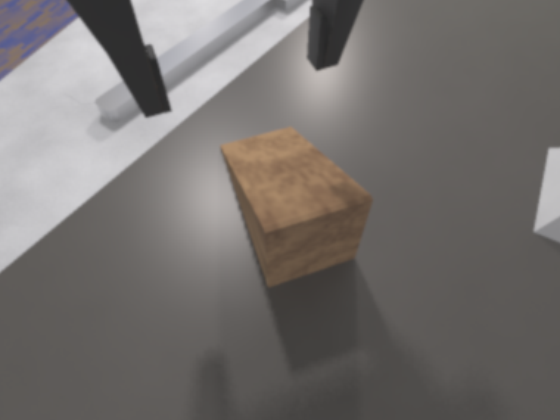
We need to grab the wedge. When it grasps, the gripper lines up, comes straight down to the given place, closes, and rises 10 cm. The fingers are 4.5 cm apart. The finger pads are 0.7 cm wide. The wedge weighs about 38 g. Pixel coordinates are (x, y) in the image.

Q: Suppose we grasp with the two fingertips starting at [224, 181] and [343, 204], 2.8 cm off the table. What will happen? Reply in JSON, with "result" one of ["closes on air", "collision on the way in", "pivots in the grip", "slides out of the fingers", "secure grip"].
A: {"result": "collision on the way in"}
